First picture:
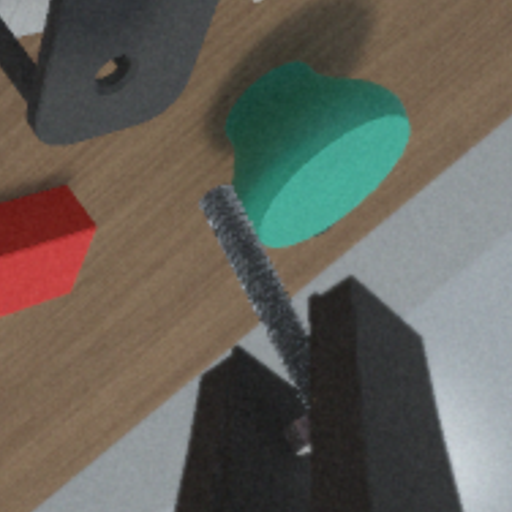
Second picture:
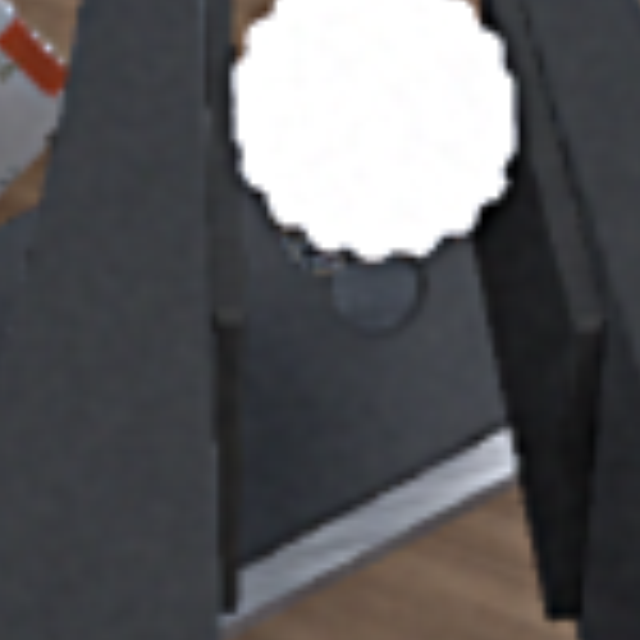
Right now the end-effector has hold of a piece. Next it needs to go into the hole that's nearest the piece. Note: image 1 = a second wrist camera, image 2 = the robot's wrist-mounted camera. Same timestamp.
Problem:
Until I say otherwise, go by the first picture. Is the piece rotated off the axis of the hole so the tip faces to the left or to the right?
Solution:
right
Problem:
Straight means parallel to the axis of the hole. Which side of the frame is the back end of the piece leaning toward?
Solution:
Left
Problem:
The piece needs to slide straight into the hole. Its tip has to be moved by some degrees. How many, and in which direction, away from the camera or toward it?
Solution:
4 degrees, away from the camera.
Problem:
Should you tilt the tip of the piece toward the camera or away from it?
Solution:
away
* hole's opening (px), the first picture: x=116, y=75
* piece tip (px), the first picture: x=214, y=194
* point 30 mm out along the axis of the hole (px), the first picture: x=225, y=216
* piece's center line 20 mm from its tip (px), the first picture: x=274, y=309
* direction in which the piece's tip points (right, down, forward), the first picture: [-0.45, -0.88, 0.16]
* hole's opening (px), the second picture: x=371, y=282
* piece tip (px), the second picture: x=320, y=227
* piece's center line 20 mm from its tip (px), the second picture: x=343, y=177
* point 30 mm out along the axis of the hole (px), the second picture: x=326, y=219
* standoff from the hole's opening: 26 mm
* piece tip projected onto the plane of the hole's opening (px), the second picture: x=360, y=281
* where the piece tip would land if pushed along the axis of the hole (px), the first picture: x=119, y=71
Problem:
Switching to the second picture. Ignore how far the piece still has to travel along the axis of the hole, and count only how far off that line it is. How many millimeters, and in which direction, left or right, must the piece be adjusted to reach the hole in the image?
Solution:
1 mm, right
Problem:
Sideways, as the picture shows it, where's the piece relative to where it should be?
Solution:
Too far left
